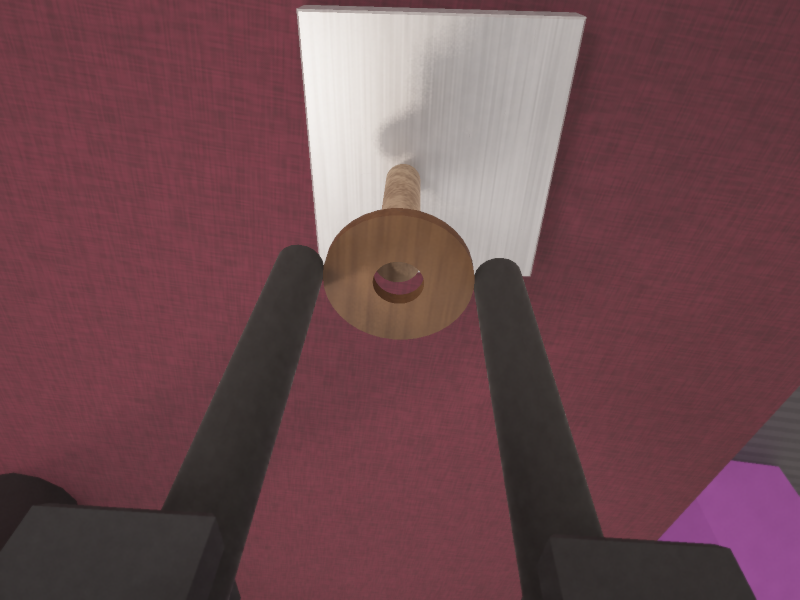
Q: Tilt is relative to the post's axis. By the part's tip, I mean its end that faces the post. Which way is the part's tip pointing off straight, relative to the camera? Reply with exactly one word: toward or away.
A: toward
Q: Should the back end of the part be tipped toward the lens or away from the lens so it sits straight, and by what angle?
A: Toward the lens, 2°
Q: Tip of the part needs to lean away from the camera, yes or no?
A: Yes
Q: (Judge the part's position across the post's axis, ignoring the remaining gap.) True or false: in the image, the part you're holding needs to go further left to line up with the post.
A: True
